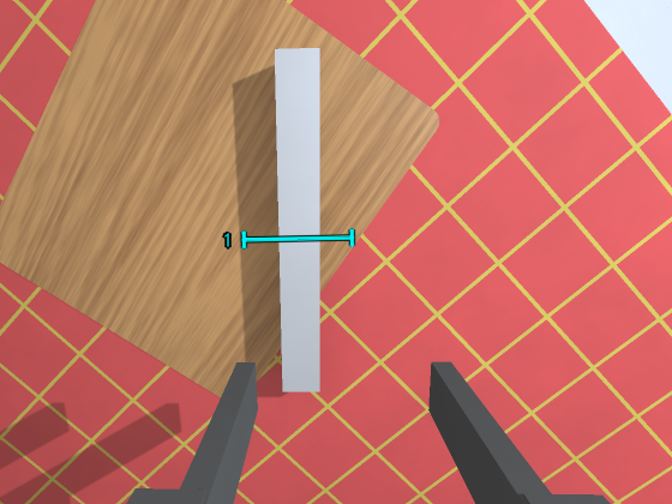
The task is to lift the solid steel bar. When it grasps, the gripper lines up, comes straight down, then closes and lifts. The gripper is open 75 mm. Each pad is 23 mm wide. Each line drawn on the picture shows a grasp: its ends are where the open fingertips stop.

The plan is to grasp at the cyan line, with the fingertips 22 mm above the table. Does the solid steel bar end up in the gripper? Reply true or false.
true
